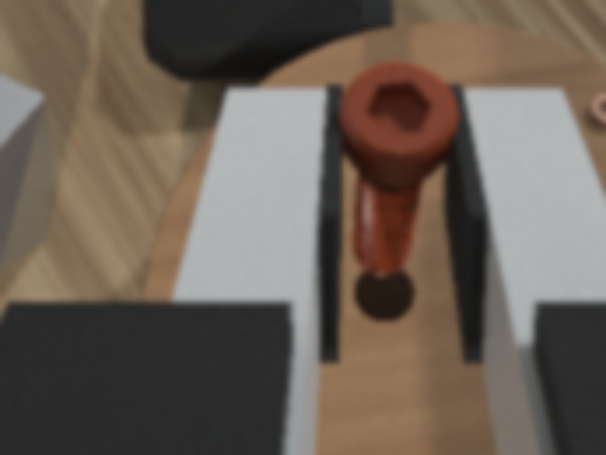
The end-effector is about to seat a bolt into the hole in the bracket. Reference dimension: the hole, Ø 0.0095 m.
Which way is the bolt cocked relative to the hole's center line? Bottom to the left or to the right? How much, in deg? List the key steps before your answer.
Bottom at [381, 247]
30 mm back along its center line: [395, 141]
If it were straight, that would be at [385, 158]
The difference has a component of 8.9 px to the right
At about 9.05 px/mm, that's 8.9 / 9.05 = 1.0 mm
Its upper end leans asin(1.0 / 30) = 2° that way, so its bottom points to the left
=> left, 2 degrees
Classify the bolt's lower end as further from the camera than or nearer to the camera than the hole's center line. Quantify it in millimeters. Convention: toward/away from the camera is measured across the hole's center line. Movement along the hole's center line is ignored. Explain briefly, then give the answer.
Bottom at [381, 247], hole at [384, 291]
Gap along the axis ≈ 23.4 mm
Pushed straight in, it lands at [378, 299]
Its miss has a component of 8.2 px nearer to the camera
Scale that way ≈ 6.6 px/mm
Offset = 8.2 / 6.6 = 1.2 mm
=> nearer, 1.2 mm
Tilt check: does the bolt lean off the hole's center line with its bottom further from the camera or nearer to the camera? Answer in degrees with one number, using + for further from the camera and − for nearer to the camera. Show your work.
If it were straight, the bolt would be seen about 19° from end-on
It's seen about 23° from end-on
Its upper end leans 23 - 19 = 4° further from the camera, so its bottom points nearer to the camera
=> -4
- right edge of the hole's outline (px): [415, 293]
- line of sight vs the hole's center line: 17 degrees
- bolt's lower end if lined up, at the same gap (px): [387, 238]
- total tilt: 4 degrees
